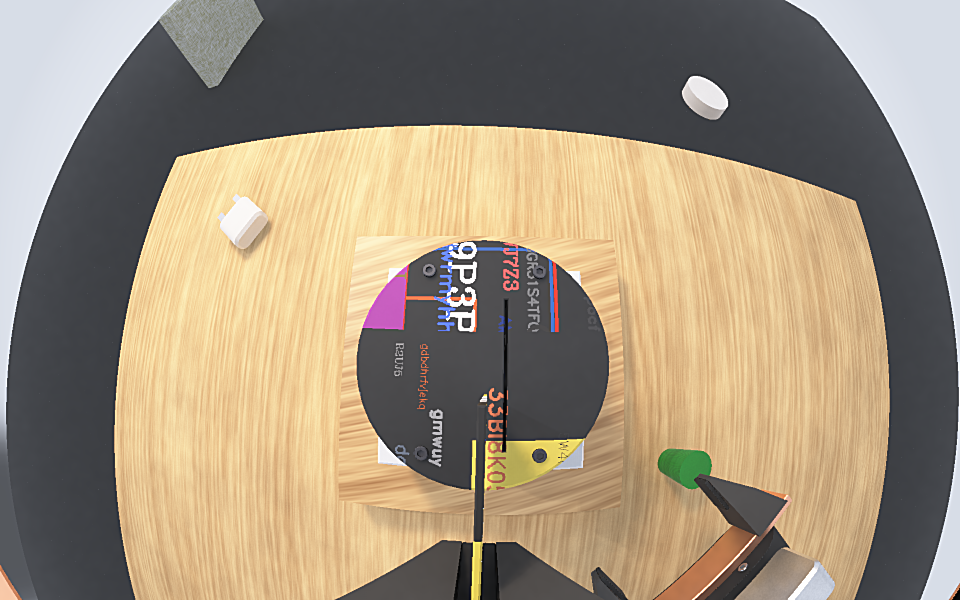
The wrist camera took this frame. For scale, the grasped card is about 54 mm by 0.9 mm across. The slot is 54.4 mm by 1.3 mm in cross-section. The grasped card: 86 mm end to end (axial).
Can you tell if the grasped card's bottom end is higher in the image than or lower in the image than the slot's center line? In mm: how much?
33.7 mm lower
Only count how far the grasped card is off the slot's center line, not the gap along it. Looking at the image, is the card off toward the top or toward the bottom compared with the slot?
It's off toward the bottom of the image.
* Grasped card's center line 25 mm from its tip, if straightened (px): (483, 493)
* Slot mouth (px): (505, 374)
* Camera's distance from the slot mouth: 12.6 cm
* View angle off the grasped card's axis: 13 degrees
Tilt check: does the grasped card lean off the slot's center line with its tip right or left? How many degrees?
1 degree right
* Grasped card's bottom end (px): (483, 472)
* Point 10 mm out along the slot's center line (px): (507, 373)
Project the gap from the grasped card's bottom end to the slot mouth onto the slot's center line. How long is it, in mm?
Can't tell exactly when looking along the axis: probably 0 to 8 mm. A side view would settle it.
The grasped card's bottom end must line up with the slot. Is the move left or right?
Right
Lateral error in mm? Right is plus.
-7.8 mm
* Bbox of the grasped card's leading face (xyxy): [480, 398, 486, 540]
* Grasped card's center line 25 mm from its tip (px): (482, 493)
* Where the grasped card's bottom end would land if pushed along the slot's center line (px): (483, 469)
